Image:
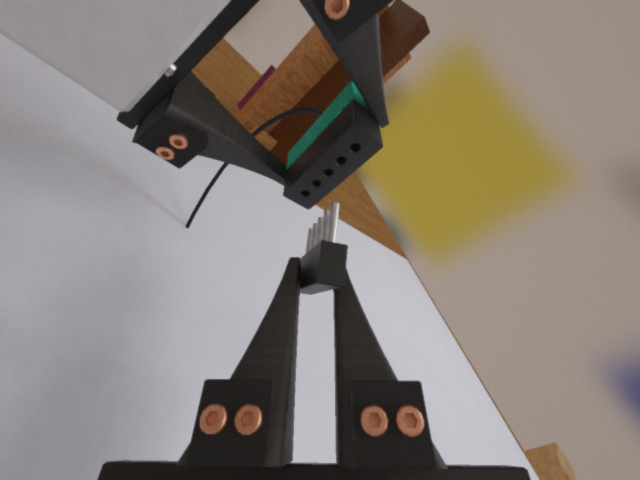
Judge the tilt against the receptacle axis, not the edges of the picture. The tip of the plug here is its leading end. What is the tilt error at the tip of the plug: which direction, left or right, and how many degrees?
Right, 6°
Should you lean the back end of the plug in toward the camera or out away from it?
toward
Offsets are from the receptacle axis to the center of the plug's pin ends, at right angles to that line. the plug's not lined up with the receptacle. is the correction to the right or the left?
to the right
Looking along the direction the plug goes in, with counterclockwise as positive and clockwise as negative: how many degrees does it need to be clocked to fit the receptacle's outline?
-22°
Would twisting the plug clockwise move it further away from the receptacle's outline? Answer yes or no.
No
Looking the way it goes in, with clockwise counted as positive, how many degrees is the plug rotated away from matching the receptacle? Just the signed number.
-22
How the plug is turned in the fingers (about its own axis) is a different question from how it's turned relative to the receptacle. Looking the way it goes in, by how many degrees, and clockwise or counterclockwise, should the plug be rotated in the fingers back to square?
It should be rotated 17° counterclockwise back to square.
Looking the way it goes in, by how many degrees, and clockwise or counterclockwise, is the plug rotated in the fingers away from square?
It's rotated 17° clockwise away from square.
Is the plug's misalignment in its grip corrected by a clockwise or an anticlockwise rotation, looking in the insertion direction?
Anticlockwise
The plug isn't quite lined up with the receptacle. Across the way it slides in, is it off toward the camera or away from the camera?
away
